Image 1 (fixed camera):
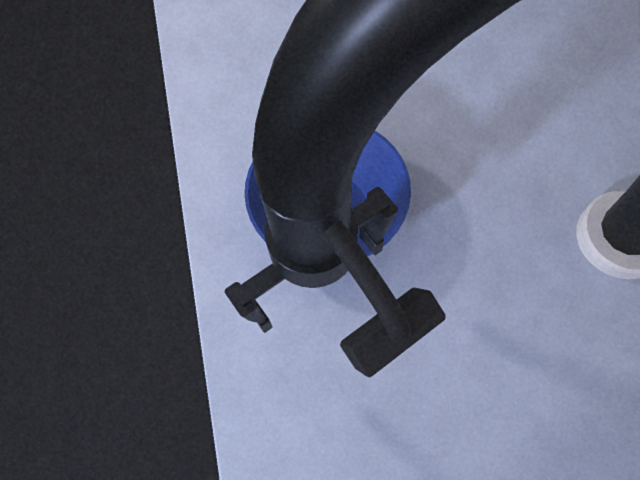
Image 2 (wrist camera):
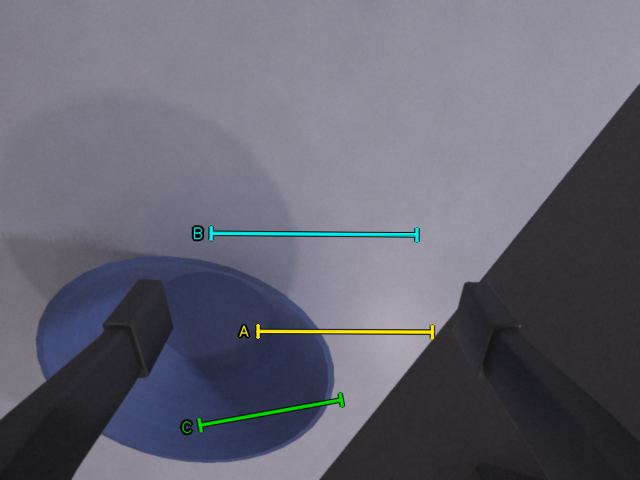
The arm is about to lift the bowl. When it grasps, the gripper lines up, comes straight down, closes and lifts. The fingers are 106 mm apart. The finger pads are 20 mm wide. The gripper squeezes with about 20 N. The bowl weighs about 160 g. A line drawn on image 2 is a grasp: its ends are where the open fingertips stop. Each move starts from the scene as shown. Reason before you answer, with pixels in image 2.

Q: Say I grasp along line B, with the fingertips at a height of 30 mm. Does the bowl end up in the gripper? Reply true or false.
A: Open fingertips: [211, 233] and [416, 234]
Way in: a finger hits the bowl at [197, 259].
Answer: false

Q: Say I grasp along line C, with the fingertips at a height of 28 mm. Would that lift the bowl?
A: Open fingertips: [200, 425] and [341, 399]
Way in: a finger hits the bowl at [185, 461].
Answer: No
